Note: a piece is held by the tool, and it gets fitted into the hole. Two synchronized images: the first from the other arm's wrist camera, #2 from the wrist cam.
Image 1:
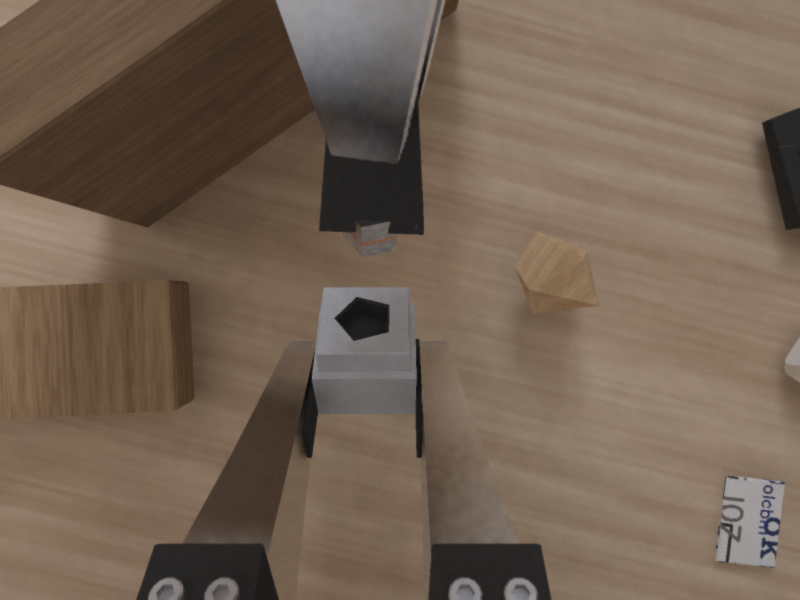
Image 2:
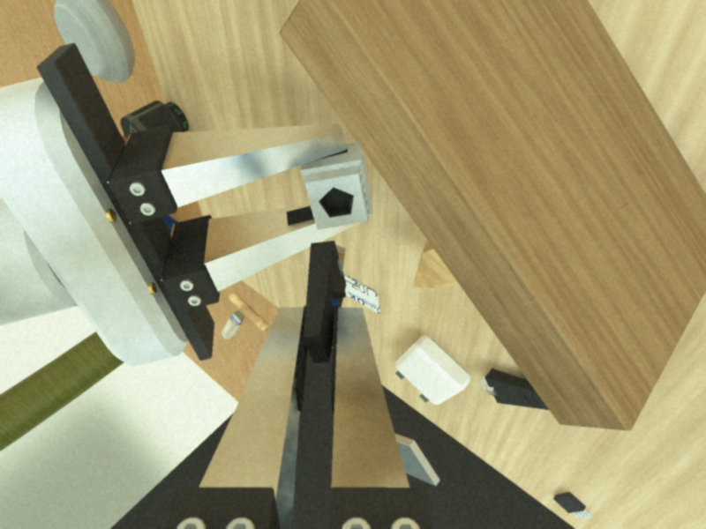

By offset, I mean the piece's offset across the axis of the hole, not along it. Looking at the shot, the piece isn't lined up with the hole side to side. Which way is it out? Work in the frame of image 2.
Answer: Left
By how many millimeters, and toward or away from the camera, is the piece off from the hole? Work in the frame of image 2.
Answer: 3.2 mm away from the camera.
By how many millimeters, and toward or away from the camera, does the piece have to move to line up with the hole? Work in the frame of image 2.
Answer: 3.2 mm toward the camera.
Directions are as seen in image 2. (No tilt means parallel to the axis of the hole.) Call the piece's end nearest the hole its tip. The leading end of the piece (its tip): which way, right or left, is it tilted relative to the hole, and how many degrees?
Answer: Right, 4°
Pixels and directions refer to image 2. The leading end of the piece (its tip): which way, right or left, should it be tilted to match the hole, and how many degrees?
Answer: Left, 4°
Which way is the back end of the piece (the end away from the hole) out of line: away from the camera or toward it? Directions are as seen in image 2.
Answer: Away from the camera
